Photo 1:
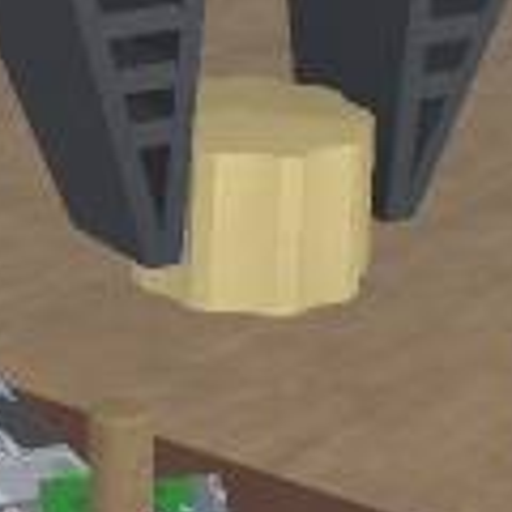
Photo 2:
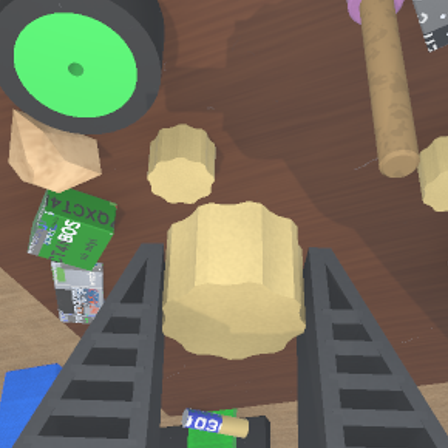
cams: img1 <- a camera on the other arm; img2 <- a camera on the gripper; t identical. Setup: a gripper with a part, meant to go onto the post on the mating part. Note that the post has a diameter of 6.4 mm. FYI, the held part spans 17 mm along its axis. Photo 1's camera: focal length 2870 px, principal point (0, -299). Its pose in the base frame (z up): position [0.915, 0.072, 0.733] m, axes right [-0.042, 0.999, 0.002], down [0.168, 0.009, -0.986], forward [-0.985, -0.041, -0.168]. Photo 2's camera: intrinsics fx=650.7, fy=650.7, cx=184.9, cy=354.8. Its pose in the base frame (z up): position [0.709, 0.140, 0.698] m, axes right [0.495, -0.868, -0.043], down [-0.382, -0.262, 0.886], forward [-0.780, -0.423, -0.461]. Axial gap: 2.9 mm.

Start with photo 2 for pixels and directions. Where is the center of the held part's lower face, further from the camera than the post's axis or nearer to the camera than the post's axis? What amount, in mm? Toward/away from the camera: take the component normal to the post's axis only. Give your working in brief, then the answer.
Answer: Photo 2: leading end at (233, 246), post at (399, 166)
Photo 1: leading end at (245, 269), post at (121, 407)
Let g be the gap along the axis, d the offset away from photo 2's camera, and s the offset to the right in photo 2
s ≈ -29.3 mm
In photo 2 it looks 7.6 mm out along the axis: 0.74 g + 0.66 d + 0.11 s = 7.6
In photo 1 it looks 13.0 mm across the axis (right is positive): -0.67 d - 0.75 s = 13.0
Solving: g = 2.7 mm, d = 13.4 mm
Answer: 13.4 mm further
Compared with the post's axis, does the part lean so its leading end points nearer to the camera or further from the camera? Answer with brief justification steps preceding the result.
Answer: If it were straight, the part would be seen about 53° from end-on
It's seen about 51° from end-on
Its back end leans 53 - 51 = 2° nearer to the camera, so its leading end points further from the camera
Answer: Further
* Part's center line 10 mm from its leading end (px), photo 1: (249, 180)
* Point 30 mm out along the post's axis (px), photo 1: (124, 106)
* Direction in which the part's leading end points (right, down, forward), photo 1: [-0.02, 0.98, 0.19]
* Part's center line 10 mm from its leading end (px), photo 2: (232, 290)
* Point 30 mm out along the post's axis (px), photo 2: (422, 325)
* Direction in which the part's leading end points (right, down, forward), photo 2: [0.04, -0.87, 0.49]
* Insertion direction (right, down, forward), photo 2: [0.04, -0.89, 0.46]
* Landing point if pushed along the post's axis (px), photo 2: (233, 234)
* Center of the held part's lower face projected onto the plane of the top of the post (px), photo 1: (245, 295)
